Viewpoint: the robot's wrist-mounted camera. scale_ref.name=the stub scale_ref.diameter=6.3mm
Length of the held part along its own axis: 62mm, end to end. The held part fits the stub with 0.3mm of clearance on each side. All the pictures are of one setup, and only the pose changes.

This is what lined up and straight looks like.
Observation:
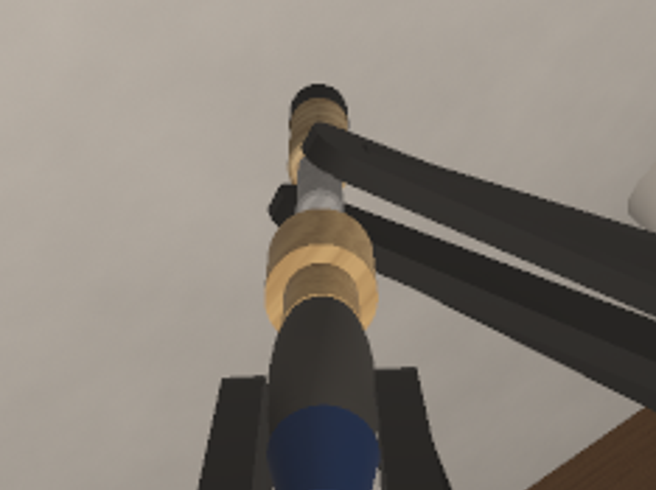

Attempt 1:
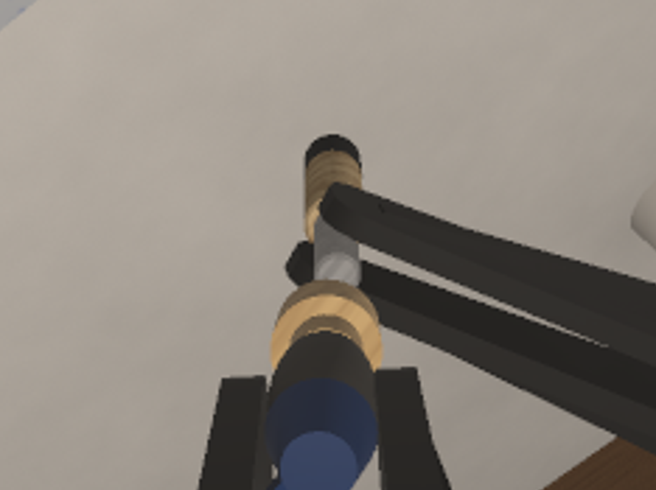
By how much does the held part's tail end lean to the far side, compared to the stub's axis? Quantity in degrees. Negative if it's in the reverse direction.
-13
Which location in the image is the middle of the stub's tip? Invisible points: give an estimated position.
[337, 276]

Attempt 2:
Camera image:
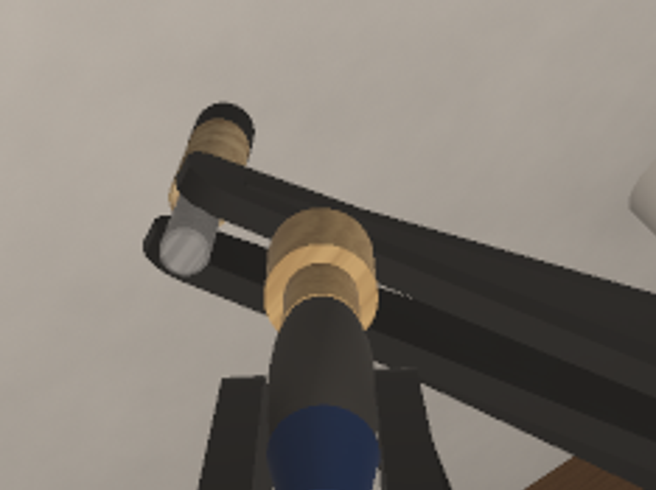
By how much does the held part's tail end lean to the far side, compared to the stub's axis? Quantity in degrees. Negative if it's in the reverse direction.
-1
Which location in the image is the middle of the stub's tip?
[184, 253]
